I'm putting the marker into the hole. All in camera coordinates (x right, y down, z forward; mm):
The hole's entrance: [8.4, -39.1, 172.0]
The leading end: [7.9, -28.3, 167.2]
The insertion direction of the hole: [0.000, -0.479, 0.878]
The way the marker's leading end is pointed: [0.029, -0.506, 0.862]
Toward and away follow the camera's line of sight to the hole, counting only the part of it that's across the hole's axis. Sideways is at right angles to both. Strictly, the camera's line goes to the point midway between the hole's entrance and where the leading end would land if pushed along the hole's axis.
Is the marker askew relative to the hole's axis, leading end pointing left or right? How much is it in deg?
right, 2°
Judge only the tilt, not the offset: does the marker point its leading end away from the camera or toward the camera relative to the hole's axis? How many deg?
toward, 2°
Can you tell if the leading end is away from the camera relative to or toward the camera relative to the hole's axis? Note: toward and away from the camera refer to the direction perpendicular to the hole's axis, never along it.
away
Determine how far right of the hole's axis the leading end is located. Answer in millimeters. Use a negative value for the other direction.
-1.6
